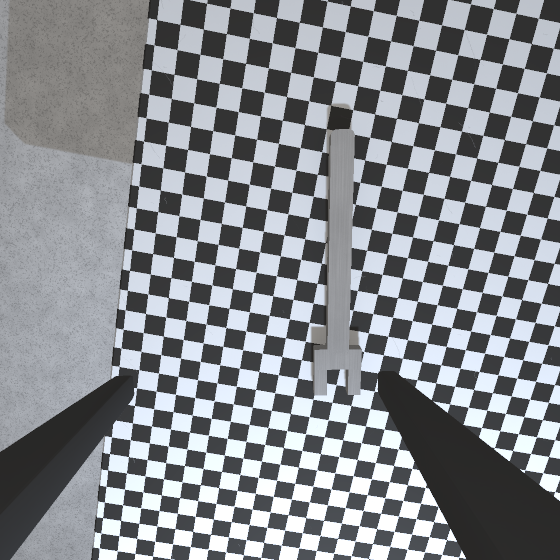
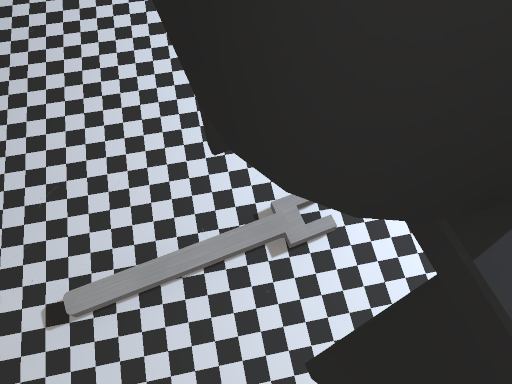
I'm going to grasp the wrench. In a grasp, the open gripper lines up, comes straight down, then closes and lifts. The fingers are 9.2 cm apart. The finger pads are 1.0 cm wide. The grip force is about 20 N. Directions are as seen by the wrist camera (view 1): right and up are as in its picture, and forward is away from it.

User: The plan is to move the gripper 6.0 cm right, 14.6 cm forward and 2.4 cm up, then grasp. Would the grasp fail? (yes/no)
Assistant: no

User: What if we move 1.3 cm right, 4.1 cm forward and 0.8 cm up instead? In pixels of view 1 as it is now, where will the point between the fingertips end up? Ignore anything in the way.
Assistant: (287, 343)

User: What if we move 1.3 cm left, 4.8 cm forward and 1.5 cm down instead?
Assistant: (236, 386)

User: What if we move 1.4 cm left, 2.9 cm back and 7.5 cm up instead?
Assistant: (201, 158)

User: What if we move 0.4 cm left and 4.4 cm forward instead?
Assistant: (253, 358)
